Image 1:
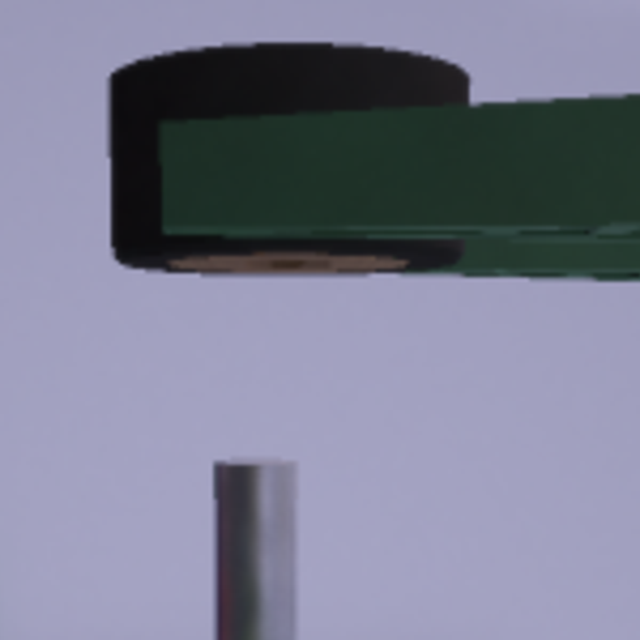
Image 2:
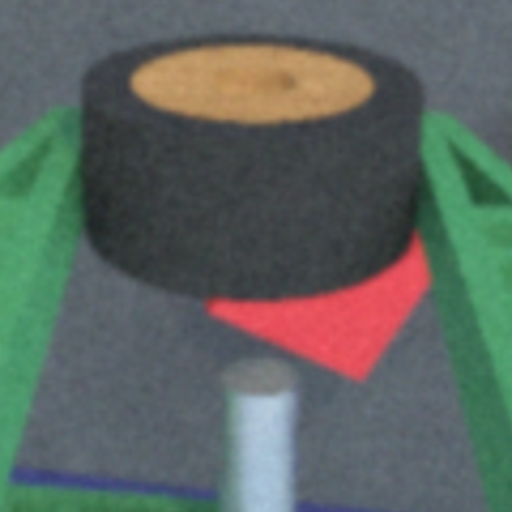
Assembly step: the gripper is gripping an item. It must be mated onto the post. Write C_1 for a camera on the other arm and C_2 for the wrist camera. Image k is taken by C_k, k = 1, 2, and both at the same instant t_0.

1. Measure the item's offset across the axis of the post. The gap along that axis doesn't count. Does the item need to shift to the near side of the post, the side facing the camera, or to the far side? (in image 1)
far
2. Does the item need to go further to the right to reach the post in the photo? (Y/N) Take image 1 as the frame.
N
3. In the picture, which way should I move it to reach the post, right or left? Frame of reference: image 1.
left
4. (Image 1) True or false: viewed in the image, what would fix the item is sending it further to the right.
False
